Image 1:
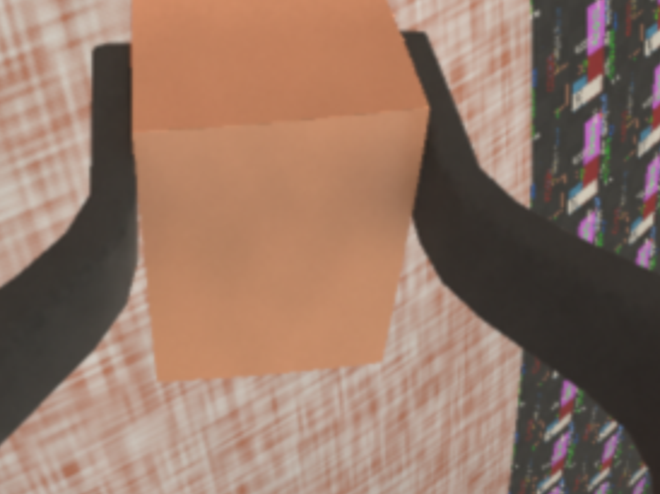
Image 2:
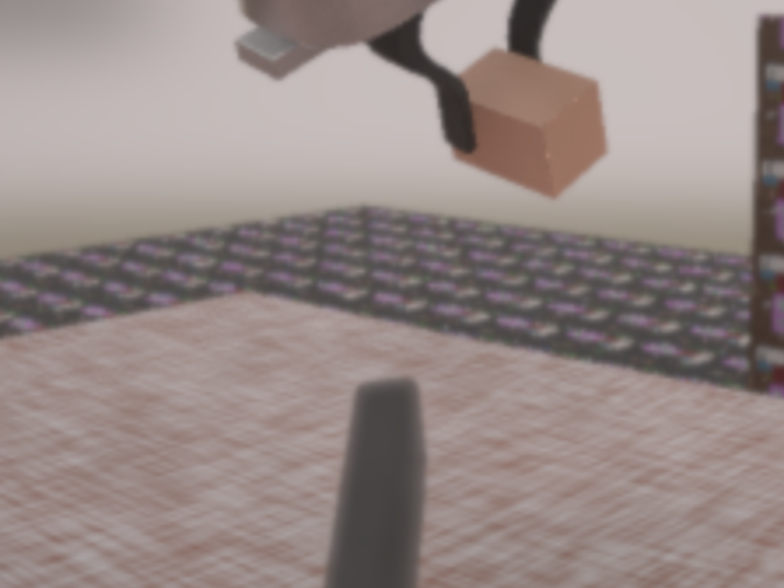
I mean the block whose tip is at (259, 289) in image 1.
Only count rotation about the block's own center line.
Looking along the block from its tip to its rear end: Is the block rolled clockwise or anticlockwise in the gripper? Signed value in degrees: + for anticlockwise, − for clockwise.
1
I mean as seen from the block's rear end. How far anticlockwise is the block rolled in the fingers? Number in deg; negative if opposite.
-1
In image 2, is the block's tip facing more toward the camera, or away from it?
toward
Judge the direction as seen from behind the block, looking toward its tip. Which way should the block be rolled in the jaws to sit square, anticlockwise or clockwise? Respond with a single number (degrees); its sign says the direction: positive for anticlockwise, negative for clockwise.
1
